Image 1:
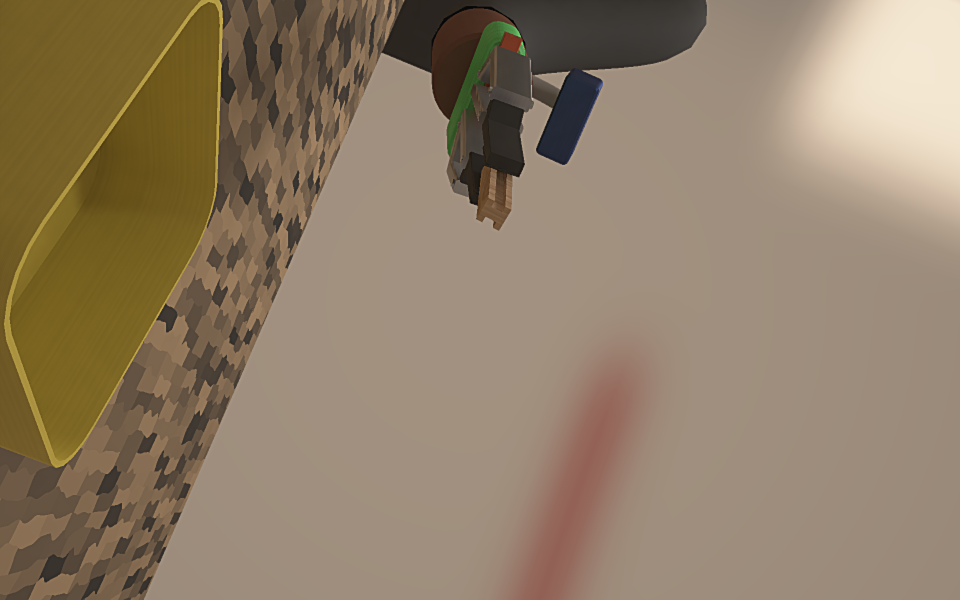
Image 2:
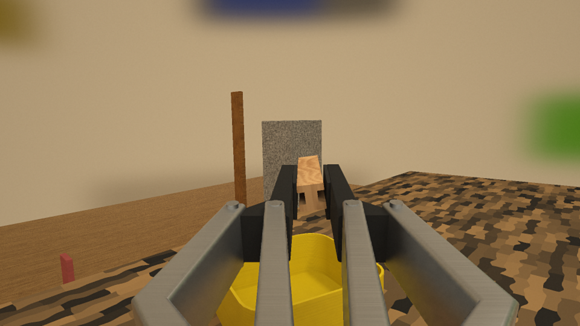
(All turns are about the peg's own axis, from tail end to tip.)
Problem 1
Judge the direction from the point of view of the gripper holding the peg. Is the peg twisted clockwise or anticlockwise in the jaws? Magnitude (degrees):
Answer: anticlockwise, 7°
